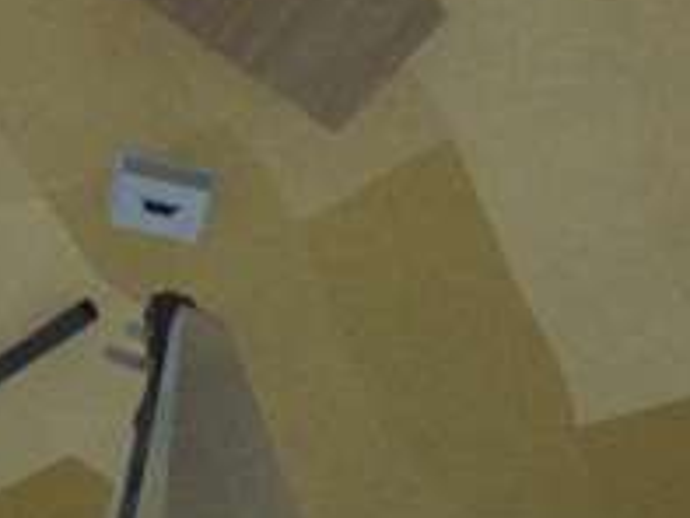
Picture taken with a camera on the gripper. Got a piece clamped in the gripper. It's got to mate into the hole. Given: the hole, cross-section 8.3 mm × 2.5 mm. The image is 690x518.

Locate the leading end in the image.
[177, 295]

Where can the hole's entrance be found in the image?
[159, 208]

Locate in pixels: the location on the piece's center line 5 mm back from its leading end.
[176, 311]

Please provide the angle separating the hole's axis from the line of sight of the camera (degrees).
30

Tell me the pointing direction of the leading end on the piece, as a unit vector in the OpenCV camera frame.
[0.00, -0.36, 0.93]

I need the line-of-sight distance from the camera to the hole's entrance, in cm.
21.7 cm

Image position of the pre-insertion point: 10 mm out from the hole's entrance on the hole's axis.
[157, 232]

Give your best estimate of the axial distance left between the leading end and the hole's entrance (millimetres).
28.4

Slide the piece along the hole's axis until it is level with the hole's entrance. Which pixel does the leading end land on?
[179, 221]

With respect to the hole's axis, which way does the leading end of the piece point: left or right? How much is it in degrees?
Can't tell exactly from this view: probably between 26° left and 6° right. A closer look or another angle would help.

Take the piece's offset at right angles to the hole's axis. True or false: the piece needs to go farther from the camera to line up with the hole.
False

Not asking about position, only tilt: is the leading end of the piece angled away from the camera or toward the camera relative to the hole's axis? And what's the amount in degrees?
Unclear from this view: probably between 21° toward and 16° away. I'd look again from closer, or from another side.
